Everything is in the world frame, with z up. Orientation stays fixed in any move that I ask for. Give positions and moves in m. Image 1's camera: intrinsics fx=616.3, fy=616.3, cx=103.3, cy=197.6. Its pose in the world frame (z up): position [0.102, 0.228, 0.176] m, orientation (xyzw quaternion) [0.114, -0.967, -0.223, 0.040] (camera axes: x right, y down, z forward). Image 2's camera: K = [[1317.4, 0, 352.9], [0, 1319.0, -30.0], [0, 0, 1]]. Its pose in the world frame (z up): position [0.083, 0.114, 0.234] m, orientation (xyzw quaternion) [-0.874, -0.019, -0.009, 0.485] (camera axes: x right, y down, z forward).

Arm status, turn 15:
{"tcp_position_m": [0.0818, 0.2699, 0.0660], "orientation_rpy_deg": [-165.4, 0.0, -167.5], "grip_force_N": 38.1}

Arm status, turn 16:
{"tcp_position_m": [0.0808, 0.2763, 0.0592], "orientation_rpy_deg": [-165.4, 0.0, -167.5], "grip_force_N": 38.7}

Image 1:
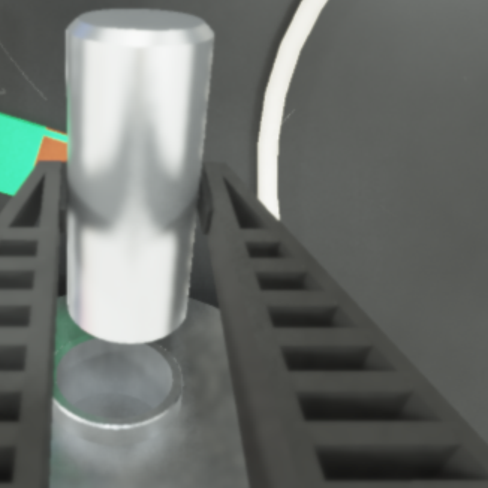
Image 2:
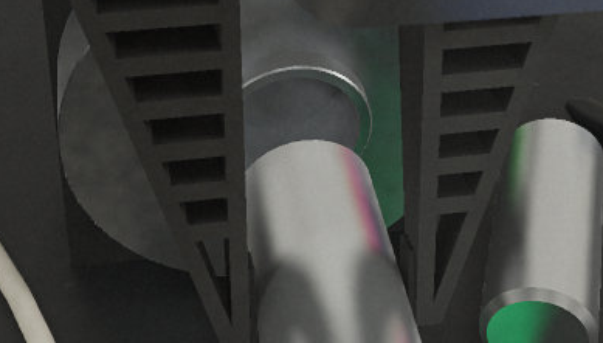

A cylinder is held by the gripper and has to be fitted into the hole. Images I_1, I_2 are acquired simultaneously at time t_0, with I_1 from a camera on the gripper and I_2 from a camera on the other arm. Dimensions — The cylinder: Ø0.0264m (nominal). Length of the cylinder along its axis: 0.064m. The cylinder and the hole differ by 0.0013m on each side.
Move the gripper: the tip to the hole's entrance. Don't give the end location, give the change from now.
[-0.0032, 0.0231, -0.0056]
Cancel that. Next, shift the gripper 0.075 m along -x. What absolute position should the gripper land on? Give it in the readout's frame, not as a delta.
[0.0058, 0.2763, 0.0592]
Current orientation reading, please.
[-165.4, 0.0, -167.5]
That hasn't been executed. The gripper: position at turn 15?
[0.0818, 0.2699, 0.0660]
